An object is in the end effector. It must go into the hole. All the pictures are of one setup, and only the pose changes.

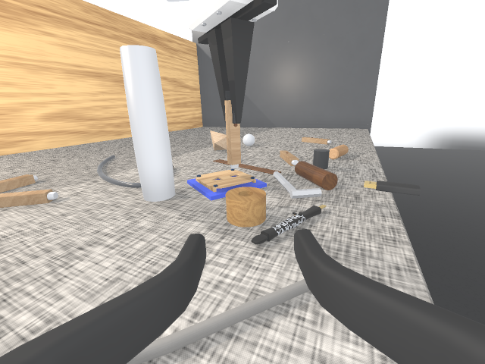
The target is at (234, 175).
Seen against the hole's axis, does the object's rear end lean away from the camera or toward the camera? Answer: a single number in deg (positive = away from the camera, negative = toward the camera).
0.0

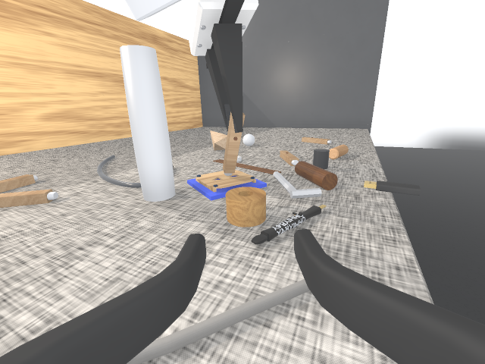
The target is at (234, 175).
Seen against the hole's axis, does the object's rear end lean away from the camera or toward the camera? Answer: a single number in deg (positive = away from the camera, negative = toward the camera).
-18.0
